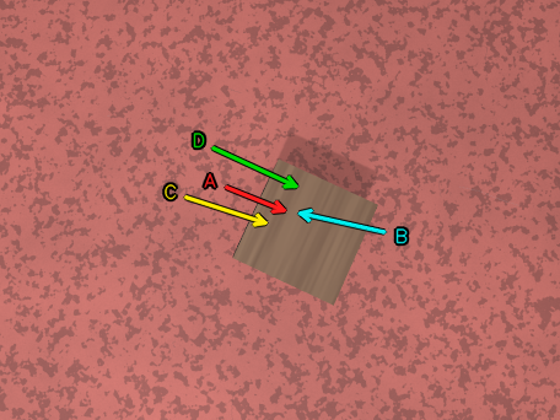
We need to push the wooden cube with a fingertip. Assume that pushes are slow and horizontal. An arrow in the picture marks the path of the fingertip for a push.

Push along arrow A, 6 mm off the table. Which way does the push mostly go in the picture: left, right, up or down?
right

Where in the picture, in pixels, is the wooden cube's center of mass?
[298, 232]

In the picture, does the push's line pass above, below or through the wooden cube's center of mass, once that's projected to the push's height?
Above it

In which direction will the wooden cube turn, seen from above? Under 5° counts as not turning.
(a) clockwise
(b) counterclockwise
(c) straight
a
